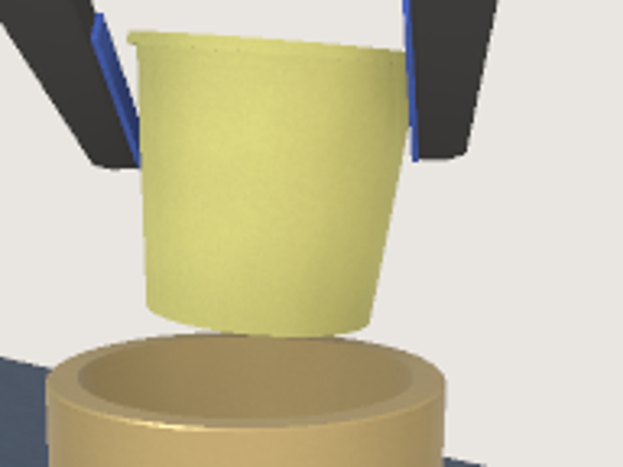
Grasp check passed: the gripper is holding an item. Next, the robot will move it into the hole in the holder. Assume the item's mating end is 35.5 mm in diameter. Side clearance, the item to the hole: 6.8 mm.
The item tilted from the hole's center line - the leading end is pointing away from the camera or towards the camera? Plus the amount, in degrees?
Away, 1 degree
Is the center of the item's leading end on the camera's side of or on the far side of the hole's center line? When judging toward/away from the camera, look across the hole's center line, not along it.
Far side
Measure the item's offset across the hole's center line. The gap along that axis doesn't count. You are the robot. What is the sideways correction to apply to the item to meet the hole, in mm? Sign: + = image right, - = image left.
-2 mm
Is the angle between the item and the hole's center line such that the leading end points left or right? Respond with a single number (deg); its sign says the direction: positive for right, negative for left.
-4
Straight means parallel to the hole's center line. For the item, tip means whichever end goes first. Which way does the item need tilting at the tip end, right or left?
Right
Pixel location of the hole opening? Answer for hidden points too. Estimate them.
[245, 372]
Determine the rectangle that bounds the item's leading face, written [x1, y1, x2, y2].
[146, 288, 369, 337]
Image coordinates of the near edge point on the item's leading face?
[258, 335]
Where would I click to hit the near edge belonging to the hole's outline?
[244, 418]
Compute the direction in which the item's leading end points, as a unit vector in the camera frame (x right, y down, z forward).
[-0.08, 0.97, 0.23]
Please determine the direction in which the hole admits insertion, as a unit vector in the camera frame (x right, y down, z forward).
[0.00, 0.98, 0.22]
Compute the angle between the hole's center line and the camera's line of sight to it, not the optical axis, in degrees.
76 degrees
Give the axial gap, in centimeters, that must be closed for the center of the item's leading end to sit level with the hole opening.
0.6 cm
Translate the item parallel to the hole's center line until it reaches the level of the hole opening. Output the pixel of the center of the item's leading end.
[258, 346]
